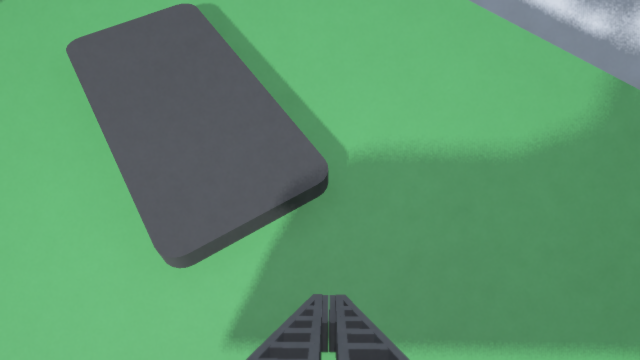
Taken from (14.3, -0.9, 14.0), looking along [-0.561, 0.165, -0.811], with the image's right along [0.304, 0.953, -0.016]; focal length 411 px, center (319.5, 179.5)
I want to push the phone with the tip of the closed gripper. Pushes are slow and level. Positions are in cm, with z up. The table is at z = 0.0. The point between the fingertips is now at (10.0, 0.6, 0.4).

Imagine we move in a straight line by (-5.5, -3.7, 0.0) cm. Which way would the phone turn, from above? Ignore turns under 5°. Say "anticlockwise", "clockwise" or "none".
clockwise

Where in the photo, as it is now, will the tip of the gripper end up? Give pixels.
(194, 204)

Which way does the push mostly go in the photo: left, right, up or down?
left

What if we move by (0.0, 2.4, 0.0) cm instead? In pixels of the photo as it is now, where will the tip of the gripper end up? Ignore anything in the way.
(396, 286)
